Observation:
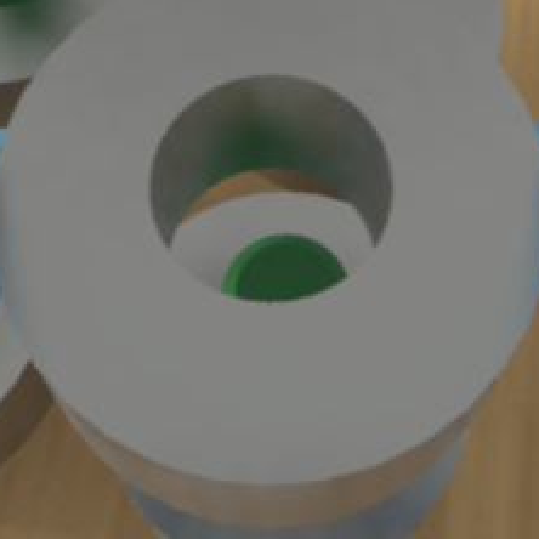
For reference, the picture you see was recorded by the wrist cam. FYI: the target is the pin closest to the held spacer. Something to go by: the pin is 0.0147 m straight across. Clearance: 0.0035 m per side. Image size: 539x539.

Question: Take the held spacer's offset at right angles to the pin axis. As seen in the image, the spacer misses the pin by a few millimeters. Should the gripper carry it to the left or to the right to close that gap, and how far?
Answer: To the right, 1.6 mm

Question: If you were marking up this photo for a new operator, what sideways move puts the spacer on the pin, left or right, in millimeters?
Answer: Right, 1.6 mm
